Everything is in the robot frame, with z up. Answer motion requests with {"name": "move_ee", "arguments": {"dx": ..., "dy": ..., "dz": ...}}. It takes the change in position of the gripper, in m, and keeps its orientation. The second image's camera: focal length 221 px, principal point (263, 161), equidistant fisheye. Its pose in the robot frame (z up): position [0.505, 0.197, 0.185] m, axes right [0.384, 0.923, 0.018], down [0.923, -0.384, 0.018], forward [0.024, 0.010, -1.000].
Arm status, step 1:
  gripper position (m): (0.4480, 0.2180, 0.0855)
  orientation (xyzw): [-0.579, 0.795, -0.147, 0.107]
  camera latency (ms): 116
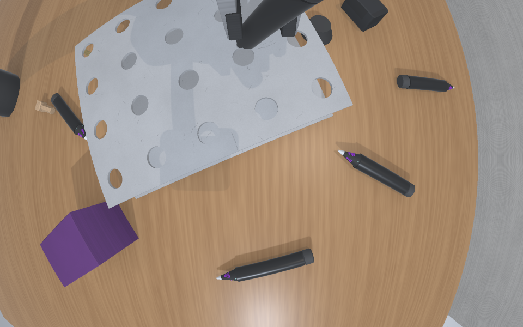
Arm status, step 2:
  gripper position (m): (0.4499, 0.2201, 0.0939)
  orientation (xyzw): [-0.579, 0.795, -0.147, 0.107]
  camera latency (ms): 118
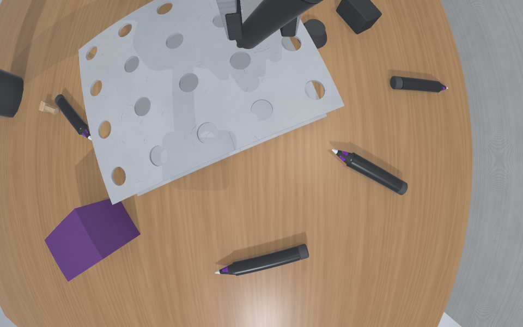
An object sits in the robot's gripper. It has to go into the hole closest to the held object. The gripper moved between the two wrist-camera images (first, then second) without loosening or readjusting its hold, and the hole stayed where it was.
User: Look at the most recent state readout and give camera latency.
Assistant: 118 ms

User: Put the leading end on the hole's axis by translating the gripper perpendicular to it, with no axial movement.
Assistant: {"name": "move_ee", "arguments": {"dx": 0.0001, "dy": 0.0000, "dz": 0.0000}}
